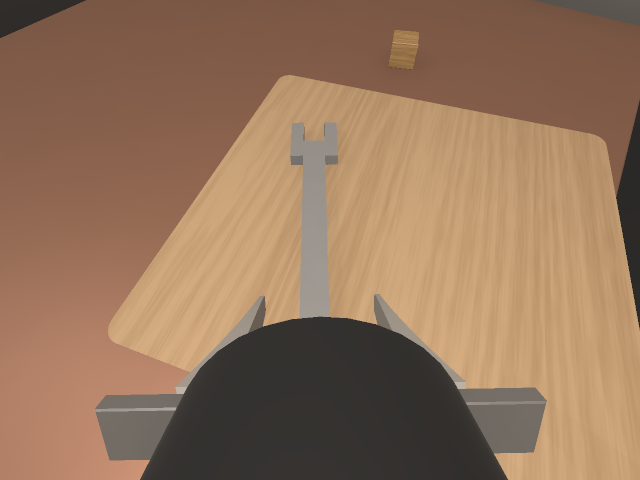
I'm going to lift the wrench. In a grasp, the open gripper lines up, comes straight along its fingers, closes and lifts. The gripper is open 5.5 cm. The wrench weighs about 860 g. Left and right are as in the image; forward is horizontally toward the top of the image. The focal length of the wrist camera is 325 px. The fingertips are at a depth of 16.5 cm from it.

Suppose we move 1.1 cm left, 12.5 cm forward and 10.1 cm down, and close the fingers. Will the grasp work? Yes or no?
Yes
